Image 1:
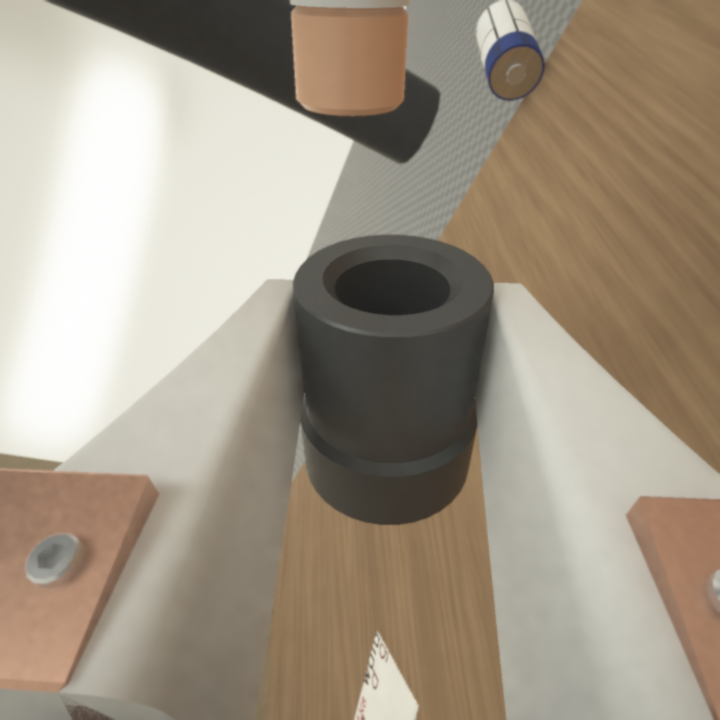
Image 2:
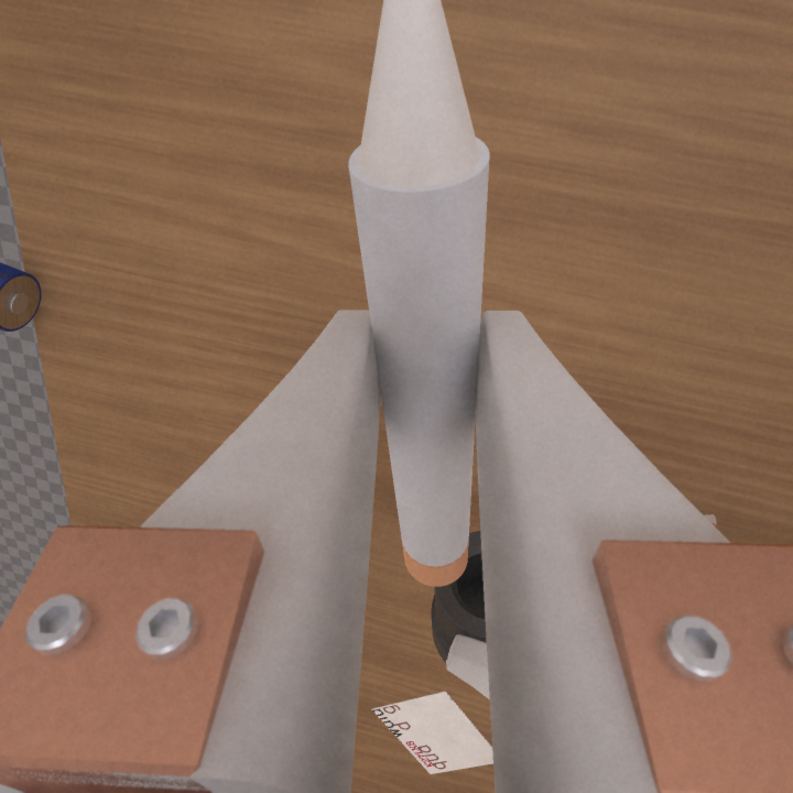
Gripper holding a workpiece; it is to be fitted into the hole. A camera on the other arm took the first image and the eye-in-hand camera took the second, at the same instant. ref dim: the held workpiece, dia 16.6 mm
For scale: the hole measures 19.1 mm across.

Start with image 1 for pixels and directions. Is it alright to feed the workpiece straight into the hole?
No. Shift the workpiece 6.9 mm right and 14.1 mm towards the camera. Then slide it straight in.
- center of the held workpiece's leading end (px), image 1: (350, 105)
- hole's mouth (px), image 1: (392, 276)
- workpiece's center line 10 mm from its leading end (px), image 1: (350, 28)
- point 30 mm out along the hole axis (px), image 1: (399, 64)
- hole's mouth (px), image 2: (489, 580)
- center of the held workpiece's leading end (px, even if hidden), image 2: (436, 557)
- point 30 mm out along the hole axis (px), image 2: (496, 535)
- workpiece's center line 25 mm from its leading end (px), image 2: (433, 509)
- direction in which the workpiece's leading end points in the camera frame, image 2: [0.07, 0.66, 0.74]
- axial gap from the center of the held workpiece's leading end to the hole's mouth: 22.5 mm
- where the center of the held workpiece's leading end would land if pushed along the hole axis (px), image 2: (437, 589)
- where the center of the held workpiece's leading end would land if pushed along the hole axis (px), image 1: (353, 238)
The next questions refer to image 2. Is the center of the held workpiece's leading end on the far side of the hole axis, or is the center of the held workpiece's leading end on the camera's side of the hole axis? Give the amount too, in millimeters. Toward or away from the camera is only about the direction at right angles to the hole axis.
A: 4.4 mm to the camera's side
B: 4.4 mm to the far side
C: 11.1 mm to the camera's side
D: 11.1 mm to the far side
A
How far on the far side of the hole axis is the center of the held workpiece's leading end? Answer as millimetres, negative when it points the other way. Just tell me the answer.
-4.4
